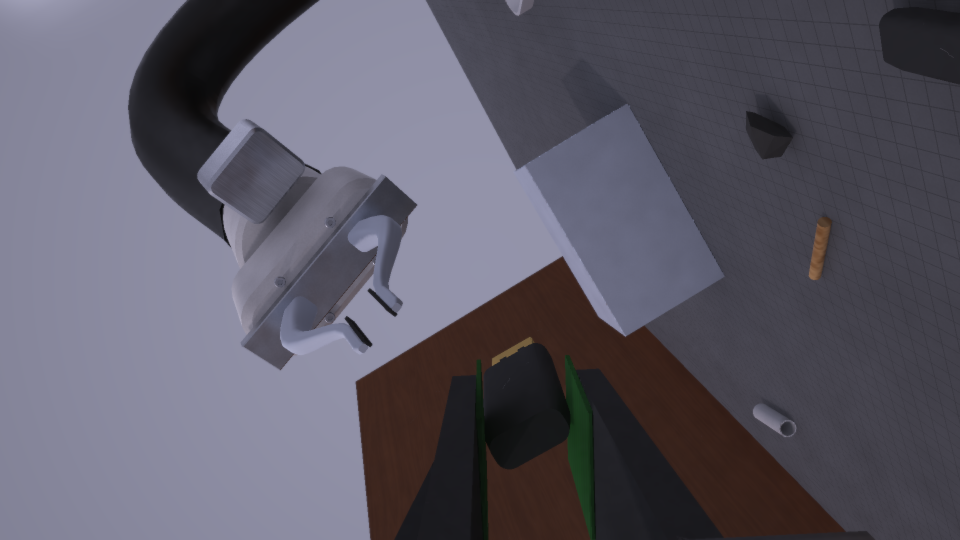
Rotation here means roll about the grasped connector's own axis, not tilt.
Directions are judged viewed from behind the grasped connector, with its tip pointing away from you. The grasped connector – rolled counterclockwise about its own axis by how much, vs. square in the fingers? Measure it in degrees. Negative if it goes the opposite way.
28
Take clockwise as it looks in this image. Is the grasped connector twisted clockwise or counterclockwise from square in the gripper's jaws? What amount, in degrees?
Counterclockwise, 28°
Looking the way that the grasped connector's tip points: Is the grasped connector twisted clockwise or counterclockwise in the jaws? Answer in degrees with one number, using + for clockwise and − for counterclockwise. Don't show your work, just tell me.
-28
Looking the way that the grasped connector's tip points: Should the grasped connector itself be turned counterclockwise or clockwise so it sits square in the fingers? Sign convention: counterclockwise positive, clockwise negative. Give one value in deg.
-28
